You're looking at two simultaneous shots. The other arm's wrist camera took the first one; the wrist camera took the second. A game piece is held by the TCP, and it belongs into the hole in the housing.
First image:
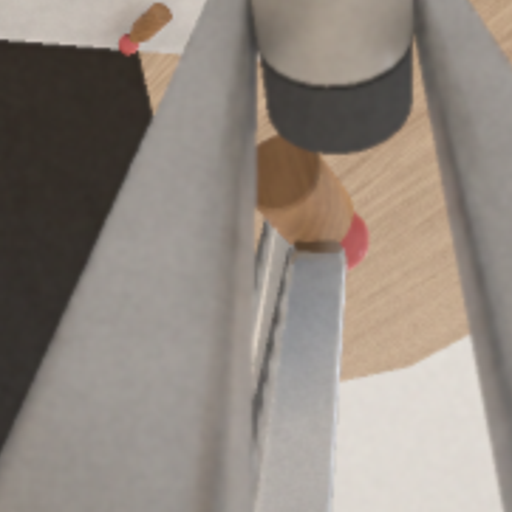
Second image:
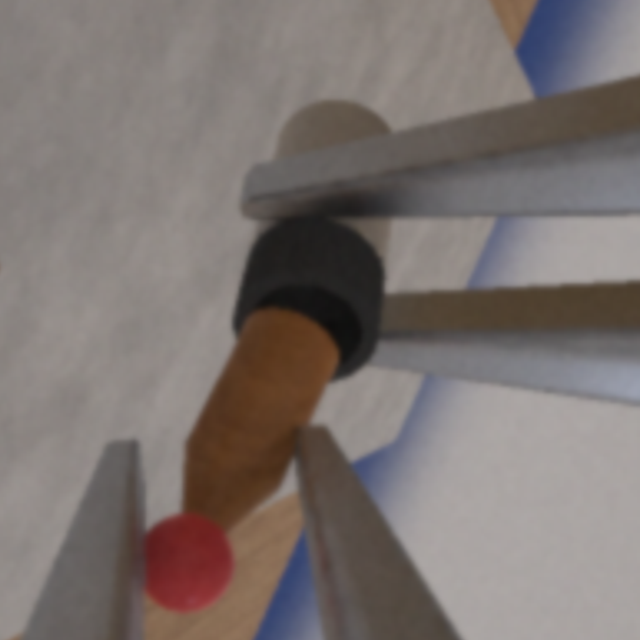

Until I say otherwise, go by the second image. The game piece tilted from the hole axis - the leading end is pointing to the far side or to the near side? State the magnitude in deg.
Near side, 17°
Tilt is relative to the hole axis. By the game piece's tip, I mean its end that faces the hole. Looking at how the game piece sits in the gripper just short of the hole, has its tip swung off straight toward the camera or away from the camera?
Its tip has swung 17° toward the camera.
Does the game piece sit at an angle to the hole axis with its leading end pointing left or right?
Right
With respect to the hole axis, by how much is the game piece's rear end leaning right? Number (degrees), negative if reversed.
-13
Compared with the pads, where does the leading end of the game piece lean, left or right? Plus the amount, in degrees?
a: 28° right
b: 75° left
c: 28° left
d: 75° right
a
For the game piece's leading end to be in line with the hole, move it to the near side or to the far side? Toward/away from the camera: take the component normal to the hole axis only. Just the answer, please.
Far side
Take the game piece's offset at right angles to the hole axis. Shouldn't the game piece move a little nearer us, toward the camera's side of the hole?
No
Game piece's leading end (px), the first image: (279, 170)
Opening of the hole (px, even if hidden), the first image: (339, 99)
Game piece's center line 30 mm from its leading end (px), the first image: (334, 236)
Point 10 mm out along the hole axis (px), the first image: (343, 147)
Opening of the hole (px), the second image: (305, 330)
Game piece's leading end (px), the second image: (293, 338)
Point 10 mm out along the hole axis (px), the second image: (296, 379)
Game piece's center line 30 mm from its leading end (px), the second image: (192, 548)
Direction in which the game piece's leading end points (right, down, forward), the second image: [0.37, -0.82, 0.43]
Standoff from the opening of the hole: 12.8 mm
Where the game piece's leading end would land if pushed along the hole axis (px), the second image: (306, 274)
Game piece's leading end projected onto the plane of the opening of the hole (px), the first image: (271, 109)
